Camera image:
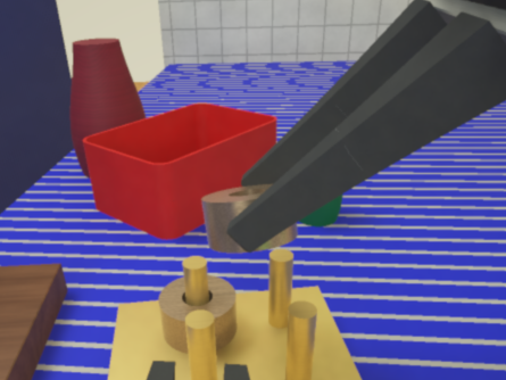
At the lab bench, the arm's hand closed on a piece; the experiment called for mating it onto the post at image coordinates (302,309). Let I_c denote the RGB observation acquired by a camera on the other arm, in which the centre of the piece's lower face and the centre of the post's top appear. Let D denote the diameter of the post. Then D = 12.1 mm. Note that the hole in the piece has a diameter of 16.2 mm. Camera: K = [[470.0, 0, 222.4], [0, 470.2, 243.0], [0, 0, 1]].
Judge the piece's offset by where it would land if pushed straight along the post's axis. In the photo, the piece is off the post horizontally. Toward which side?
The left side
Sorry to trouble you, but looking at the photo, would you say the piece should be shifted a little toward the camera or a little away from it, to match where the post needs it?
toward
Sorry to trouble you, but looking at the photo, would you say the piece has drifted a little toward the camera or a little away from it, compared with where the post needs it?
away
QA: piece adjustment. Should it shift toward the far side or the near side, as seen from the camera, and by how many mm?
Near side, 24 mm
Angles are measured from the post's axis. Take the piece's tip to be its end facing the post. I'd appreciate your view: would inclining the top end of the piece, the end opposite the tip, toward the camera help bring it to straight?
Yes
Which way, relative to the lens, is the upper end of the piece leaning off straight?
Away from the lens
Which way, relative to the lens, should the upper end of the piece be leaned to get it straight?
Toward the lens
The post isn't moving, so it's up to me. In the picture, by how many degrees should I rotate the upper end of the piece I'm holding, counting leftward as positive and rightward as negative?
-8°
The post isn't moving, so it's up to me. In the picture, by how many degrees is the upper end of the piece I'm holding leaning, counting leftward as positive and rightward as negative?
8°
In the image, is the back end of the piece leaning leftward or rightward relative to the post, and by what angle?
Leftward, 8°
